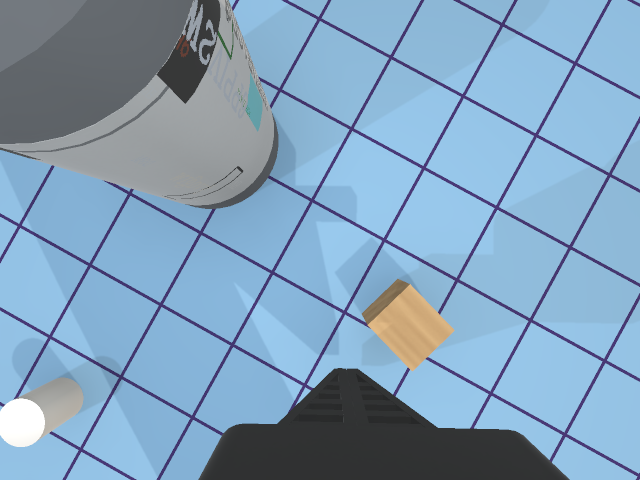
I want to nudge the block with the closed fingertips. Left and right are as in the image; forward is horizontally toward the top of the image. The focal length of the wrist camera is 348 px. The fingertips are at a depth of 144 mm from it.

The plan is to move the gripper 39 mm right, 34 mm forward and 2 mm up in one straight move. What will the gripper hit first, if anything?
The block

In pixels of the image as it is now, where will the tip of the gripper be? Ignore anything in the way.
(443, 297)
